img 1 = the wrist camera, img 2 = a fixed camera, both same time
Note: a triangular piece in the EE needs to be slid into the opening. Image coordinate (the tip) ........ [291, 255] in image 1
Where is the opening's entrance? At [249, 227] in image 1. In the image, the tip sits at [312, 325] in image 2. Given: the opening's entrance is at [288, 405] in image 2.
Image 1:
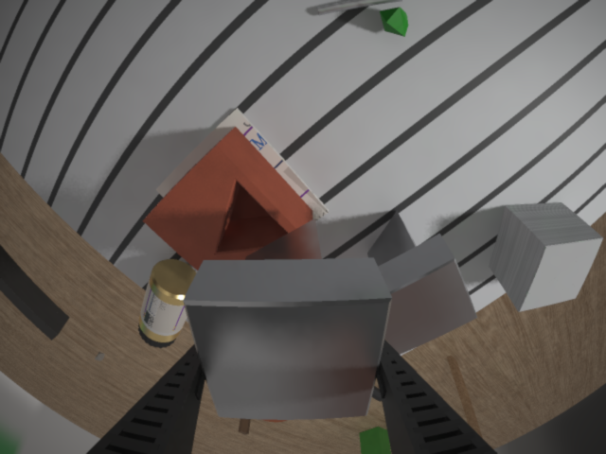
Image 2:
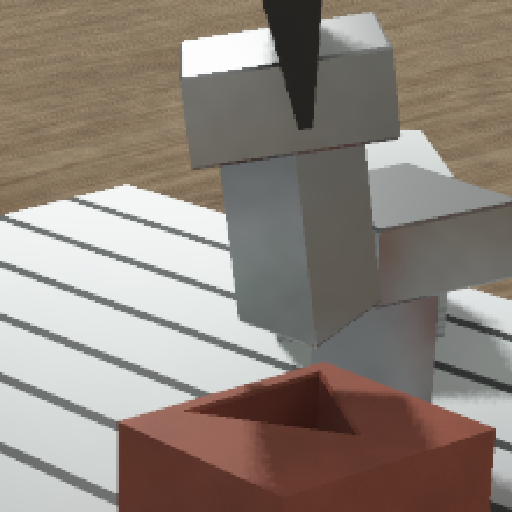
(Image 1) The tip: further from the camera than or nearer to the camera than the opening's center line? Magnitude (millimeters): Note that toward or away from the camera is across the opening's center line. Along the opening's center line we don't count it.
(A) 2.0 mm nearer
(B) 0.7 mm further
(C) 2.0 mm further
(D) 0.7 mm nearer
C
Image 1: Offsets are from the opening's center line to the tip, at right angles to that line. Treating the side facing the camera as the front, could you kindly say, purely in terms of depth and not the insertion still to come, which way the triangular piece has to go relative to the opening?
Toward the front
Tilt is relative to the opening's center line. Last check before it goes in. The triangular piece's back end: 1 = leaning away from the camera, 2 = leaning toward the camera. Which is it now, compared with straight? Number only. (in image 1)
2
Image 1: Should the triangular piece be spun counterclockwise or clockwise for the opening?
Counterclockwise
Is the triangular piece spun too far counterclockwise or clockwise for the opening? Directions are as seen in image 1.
Clockwise
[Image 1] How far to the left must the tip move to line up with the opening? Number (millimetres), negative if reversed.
26.7
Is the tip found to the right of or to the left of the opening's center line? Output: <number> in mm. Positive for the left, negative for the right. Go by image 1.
-26.7
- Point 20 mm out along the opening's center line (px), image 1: [242, 247]
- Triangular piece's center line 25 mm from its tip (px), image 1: [291, 279]
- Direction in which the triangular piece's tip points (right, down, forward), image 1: [-0.02, -0.38, 0.92]
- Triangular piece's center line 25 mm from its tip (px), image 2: [303, 244]
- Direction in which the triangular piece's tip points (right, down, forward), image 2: [0.16, 0.89, 0.43]
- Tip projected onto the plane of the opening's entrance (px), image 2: [310, 375]
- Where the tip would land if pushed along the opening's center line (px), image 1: [293, 239]
